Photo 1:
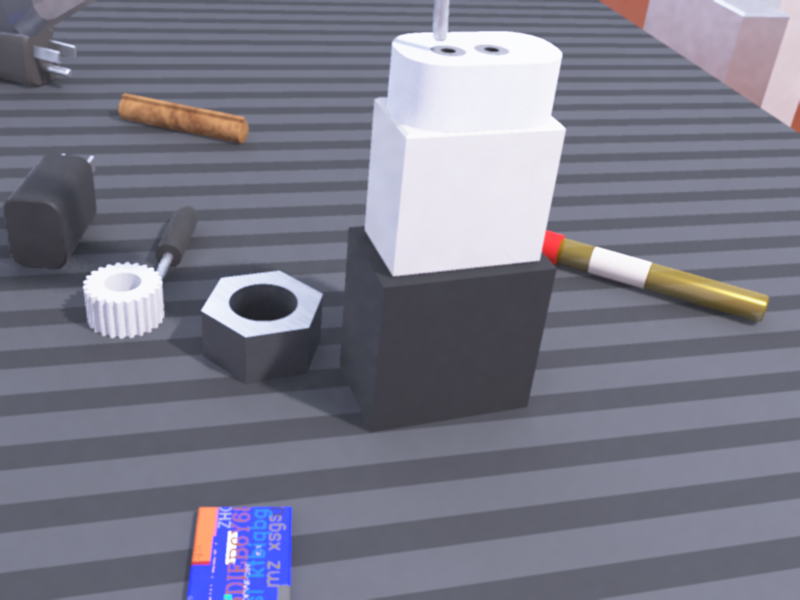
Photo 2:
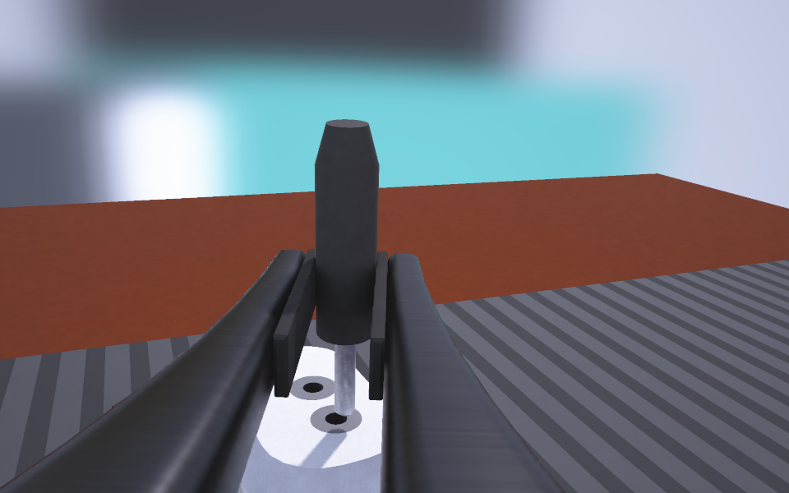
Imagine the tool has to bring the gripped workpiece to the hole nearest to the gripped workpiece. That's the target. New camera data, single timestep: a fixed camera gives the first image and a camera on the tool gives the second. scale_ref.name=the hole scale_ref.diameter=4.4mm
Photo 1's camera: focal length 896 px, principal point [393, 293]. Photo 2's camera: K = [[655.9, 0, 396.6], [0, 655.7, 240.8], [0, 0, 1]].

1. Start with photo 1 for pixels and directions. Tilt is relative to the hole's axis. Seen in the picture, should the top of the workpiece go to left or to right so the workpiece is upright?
right
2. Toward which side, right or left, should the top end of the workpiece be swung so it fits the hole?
right
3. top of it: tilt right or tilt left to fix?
right
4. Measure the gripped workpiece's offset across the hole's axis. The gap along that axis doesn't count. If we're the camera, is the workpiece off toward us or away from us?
toward us
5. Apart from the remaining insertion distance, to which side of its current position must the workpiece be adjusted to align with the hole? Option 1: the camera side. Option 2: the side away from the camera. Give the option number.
2
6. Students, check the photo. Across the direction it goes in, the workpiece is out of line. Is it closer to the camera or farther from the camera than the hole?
Closer
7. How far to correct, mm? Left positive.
-3 mm
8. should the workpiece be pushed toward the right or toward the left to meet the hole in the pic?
toward the right
